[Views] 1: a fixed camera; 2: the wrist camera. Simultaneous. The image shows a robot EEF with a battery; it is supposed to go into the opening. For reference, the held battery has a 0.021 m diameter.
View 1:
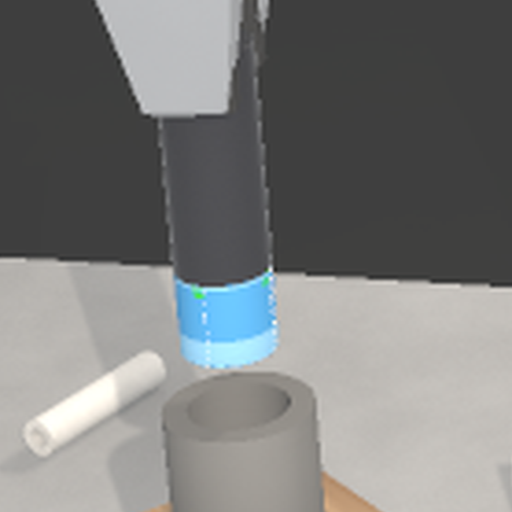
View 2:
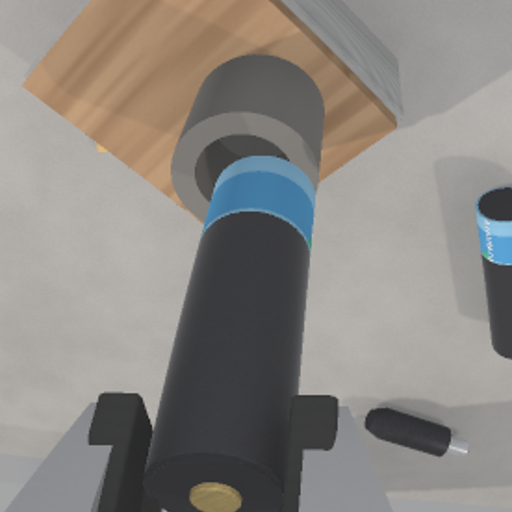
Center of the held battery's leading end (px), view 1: (230, 347)
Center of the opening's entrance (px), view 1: (238, 406)
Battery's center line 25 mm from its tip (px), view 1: (220, 240)
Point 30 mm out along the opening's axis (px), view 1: (227, 278)
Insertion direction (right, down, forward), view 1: [0.04, 0.95, 0.32]
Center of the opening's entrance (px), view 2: (244, 176)
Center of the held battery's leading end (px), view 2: (264, 197)
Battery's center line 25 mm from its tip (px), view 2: (250, 277)
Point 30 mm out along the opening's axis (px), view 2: (224, 264)
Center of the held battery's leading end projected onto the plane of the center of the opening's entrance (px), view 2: (270, 168)
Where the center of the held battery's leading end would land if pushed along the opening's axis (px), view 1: (234, 393)
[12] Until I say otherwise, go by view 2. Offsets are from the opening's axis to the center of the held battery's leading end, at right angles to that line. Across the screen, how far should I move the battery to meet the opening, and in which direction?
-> 5 mm to the left
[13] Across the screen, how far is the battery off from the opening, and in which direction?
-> 5 mm to the right
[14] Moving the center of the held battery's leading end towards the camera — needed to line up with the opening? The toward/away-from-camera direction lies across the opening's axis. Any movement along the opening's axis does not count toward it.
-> No
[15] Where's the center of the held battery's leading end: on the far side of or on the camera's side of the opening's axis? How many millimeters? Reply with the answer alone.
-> 4 mm to the camera's side
